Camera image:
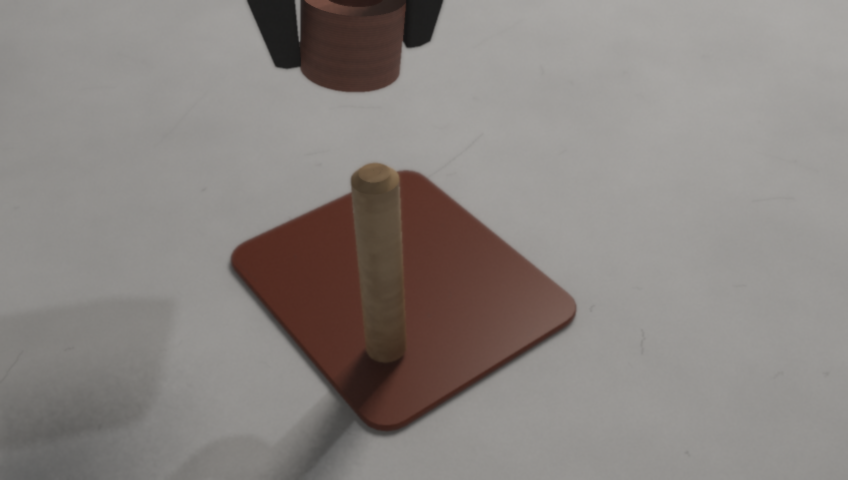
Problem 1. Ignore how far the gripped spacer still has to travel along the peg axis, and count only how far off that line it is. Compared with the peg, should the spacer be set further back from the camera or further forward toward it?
Further forward
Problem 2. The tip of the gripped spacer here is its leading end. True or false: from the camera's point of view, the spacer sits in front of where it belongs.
False
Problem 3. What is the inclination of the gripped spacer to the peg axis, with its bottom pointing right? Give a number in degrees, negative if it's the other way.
-7
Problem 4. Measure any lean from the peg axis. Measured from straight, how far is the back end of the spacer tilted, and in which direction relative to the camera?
5°, away from the camera
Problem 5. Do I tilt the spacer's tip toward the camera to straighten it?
No.
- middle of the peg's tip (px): (374, 172)
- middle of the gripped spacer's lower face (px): (350, 69)
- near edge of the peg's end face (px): (375, 182)
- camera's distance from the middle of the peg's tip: 18.7 cm
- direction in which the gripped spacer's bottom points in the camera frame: [-0.09, 0.79, 0.61]
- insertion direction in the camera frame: [0.02, 0.73, 0.68]
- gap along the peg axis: 21.1 mm
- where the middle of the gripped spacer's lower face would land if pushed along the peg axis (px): (357, 154)
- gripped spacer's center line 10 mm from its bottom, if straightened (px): (346, 24)
